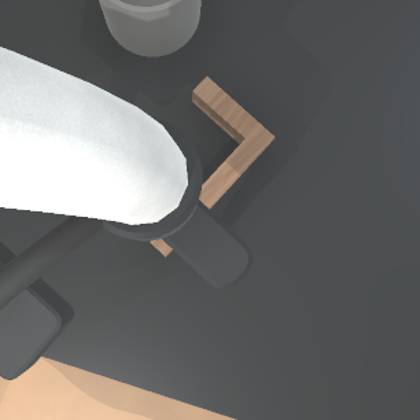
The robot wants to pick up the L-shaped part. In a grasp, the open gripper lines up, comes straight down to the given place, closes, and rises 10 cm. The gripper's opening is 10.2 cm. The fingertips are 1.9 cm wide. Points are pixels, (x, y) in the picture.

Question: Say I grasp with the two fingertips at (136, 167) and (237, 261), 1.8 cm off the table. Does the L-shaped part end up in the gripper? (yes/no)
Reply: yes
